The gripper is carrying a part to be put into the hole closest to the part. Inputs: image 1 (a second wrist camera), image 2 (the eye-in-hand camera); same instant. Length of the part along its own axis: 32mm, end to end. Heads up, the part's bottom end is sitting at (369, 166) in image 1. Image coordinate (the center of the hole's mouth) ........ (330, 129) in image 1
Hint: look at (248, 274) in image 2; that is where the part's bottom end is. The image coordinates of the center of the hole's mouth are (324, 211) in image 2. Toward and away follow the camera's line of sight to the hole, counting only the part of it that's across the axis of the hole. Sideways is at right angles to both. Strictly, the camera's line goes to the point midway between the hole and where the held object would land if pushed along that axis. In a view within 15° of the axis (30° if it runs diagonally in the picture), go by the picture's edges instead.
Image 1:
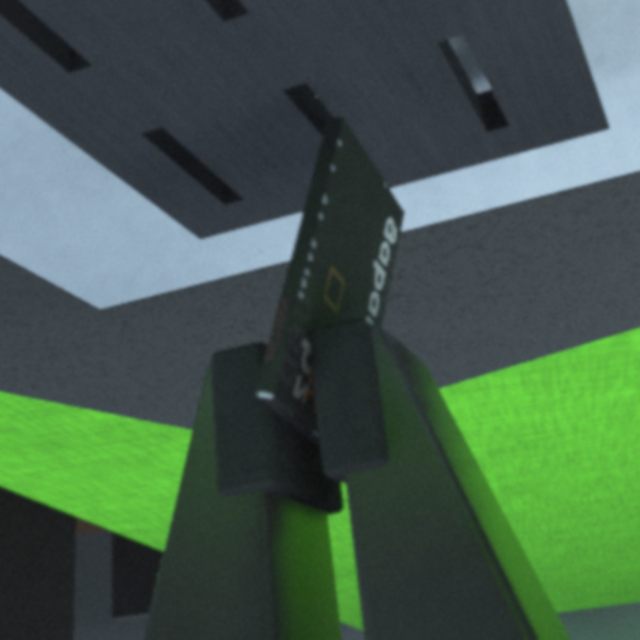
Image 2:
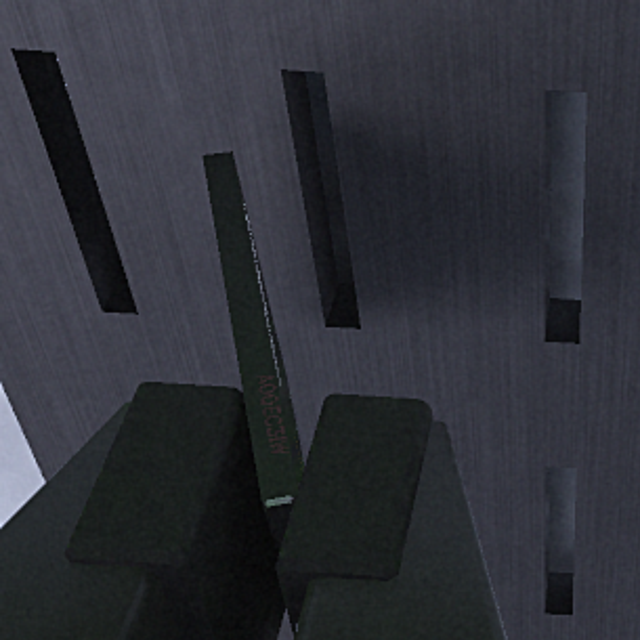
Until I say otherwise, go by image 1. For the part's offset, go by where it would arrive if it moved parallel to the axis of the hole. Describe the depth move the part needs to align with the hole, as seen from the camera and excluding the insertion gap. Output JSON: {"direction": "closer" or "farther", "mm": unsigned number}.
{"direction": "farther", "mm": 2.5}

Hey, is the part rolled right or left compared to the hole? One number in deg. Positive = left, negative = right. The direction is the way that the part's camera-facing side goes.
0

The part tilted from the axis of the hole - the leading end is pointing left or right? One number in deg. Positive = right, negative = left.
20

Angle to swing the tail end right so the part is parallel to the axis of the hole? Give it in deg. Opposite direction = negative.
20
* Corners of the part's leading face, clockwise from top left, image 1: (328, 116), (344, 116), (405, 210), (390, 209)
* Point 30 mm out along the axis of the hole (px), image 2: (233, 475)
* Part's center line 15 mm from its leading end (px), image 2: (274, 415)
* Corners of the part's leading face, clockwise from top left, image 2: (201, 153), (232, 149), (286, 373), (261, 377)
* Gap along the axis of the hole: 7.3 mm
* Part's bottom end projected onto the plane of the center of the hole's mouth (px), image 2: (269, 220)
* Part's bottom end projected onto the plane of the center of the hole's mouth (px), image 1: (360, 115)
